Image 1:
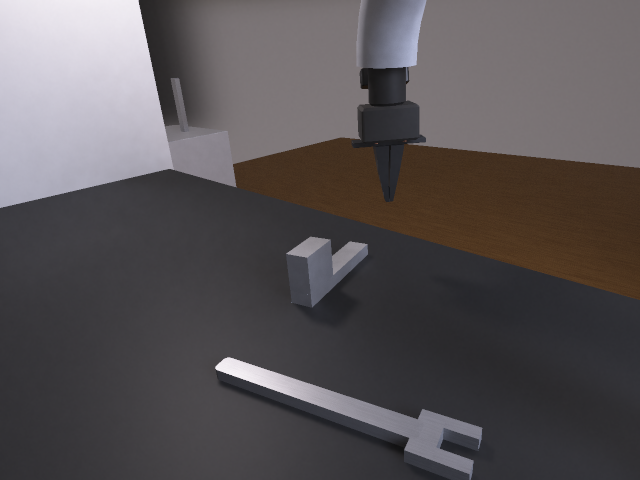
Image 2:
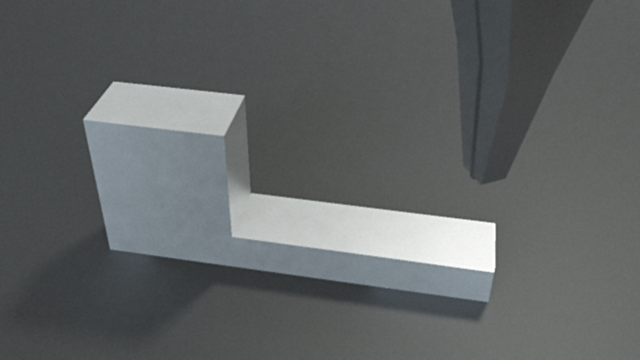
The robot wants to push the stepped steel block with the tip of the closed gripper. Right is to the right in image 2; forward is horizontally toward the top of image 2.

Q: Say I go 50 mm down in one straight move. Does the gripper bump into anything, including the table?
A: No.
